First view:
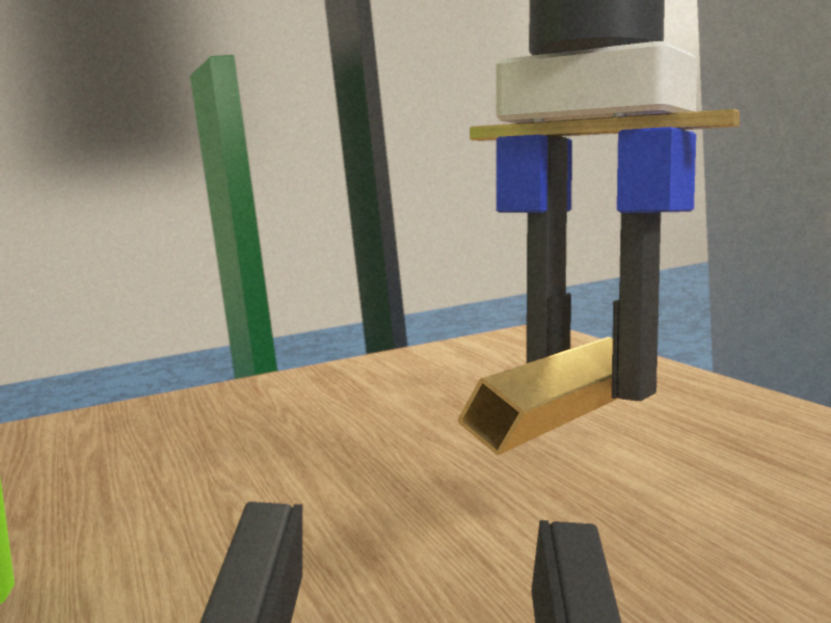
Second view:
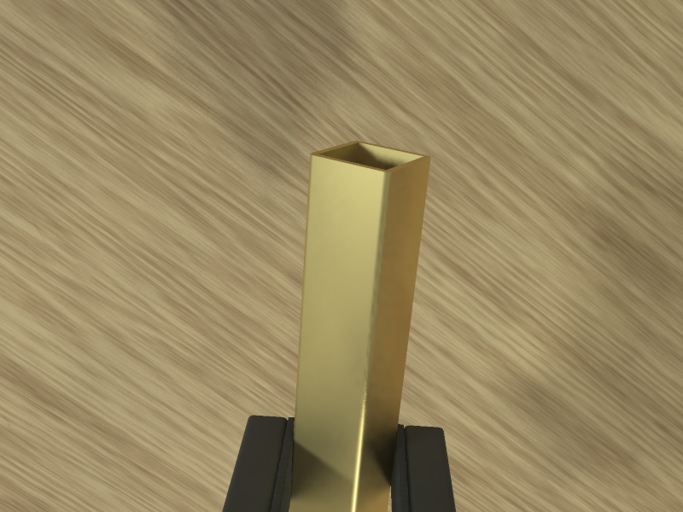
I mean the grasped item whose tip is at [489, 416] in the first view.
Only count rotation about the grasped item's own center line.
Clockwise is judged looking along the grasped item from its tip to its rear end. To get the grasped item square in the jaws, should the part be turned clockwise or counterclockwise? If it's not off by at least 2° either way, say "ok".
counterclockwise
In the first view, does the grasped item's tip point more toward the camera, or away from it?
toward
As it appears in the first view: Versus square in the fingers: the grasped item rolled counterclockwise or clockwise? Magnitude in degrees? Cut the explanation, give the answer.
clockwise, 30.4°
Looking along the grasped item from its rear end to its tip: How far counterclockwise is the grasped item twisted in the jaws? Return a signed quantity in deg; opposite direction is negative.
30.4
